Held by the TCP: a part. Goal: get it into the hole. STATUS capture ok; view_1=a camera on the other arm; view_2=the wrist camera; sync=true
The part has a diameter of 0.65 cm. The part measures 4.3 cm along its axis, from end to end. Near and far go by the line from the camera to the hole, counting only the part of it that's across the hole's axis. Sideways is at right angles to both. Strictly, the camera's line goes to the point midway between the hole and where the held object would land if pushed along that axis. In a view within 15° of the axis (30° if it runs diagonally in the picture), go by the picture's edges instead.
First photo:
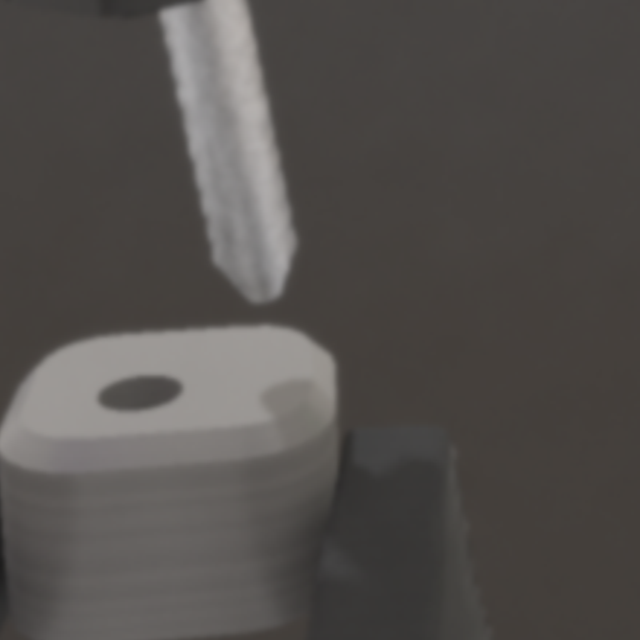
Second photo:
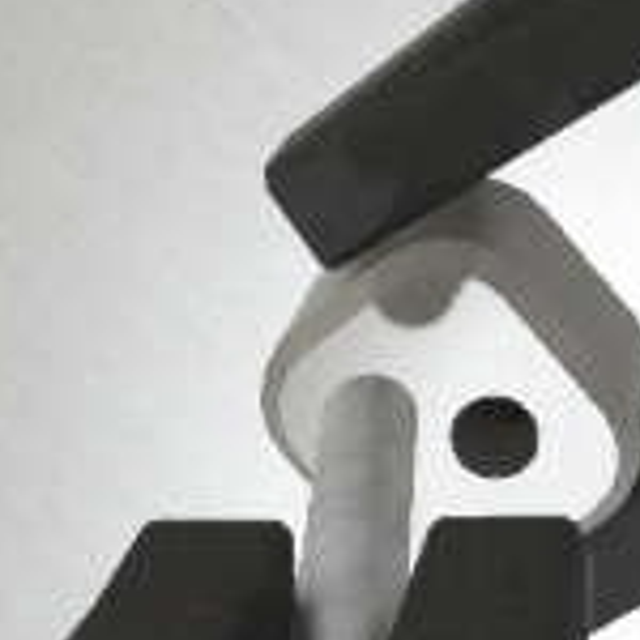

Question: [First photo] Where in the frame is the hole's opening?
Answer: (140, 392)

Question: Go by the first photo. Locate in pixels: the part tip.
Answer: (264, 295)

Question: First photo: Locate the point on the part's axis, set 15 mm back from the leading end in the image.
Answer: (228, 122)

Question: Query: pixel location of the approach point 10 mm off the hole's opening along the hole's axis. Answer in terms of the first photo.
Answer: (133, 273)

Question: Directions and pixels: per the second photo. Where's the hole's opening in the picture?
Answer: (494, 437)

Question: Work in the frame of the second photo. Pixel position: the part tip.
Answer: (373, 389)

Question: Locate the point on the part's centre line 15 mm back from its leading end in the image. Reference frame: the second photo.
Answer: (360, 505)

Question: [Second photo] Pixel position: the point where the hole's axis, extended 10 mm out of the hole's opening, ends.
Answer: (475, 501)

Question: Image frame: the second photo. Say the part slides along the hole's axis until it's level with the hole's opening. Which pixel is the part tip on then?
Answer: (390, 349)

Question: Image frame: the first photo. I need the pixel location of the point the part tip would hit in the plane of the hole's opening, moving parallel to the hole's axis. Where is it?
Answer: (268, 375)

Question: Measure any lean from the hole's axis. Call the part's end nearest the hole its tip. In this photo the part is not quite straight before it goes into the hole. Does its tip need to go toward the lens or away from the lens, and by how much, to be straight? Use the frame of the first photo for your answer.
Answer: Toward the lens, 2°

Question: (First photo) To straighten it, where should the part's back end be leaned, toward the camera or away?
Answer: It should be leaned away from the camera.

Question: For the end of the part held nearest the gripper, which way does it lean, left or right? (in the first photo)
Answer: left

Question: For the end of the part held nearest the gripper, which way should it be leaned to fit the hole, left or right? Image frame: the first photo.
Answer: right

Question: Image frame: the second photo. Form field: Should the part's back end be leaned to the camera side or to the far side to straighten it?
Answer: The back end should be leaned 2° to the camera side.

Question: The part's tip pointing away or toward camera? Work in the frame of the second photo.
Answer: toward
